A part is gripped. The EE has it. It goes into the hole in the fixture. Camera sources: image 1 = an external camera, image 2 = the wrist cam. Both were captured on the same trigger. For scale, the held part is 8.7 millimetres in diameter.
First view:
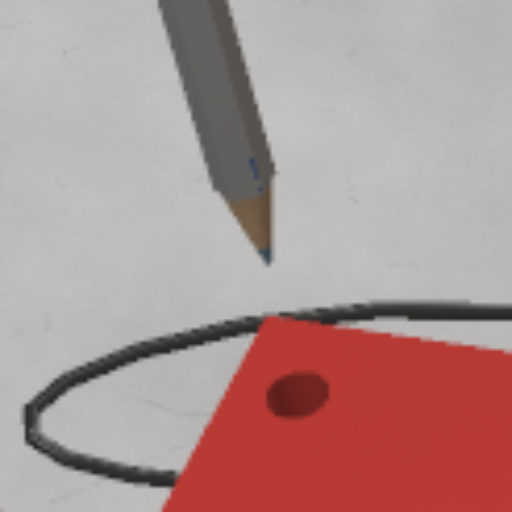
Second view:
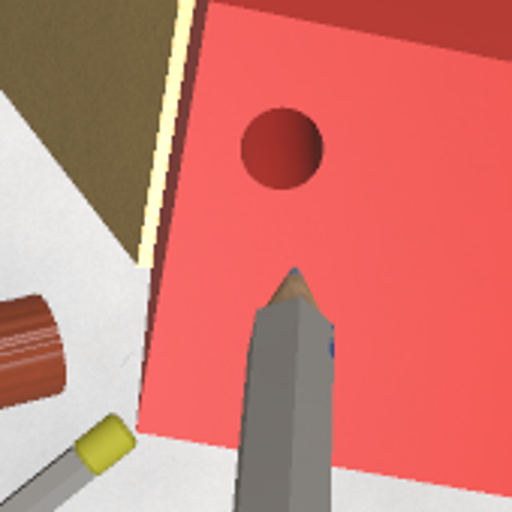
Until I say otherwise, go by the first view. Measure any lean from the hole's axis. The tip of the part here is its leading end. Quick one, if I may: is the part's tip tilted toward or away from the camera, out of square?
Toward
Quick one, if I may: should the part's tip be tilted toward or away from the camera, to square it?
Away
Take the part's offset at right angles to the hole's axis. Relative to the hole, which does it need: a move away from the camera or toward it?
away
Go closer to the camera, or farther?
Farther.
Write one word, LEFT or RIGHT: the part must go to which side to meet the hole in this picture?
LEFT
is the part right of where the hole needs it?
yes
